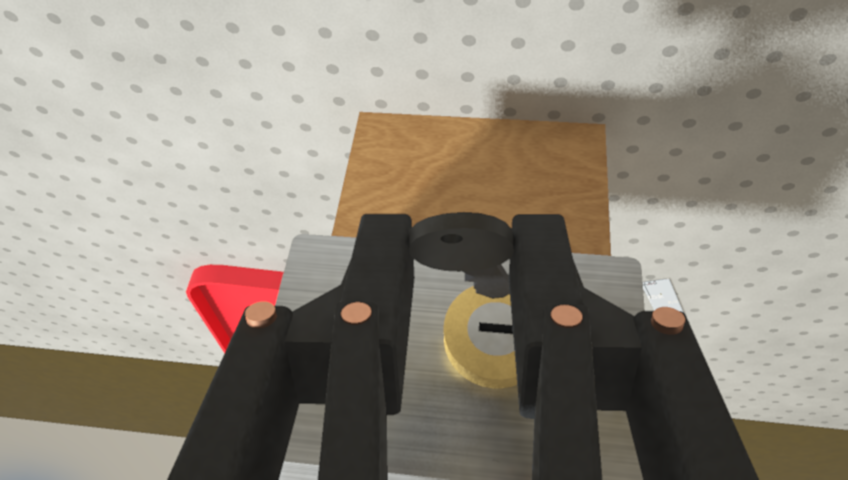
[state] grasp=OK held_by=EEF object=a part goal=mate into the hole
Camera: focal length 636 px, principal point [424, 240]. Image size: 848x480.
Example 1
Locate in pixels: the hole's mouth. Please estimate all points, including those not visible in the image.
[496, 328]

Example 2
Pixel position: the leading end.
[497, 293]

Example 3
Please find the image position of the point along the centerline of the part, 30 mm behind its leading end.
[457, 238]

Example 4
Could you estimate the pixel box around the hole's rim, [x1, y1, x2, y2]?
[478, 322, 514, 334]

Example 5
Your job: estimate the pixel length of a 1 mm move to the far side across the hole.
3.7

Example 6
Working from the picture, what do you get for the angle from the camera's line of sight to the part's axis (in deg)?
24°

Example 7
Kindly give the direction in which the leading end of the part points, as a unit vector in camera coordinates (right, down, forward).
[0.34, 0.41, 0.85]

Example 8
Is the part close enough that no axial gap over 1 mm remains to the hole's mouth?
No

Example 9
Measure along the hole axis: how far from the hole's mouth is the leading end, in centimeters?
1.9 cm

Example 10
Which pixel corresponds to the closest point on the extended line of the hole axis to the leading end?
[500, 292]

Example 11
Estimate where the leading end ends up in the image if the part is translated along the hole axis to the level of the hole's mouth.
[494, 329]

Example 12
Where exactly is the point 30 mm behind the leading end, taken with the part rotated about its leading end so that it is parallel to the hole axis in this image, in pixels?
[505, 218]

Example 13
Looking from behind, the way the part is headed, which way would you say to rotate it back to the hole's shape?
Clockwise.

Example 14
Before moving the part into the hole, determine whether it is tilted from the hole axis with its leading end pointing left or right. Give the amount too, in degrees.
Right, 16°

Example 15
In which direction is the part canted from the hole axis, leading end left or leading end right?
Right

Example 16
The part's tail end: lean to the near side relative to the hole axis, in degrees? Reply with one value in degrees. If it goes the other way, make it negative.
9

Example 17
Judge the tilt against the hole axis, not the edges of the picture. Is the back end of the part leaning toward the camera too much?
Yes

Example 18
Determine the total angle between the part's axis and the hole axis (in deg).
18°
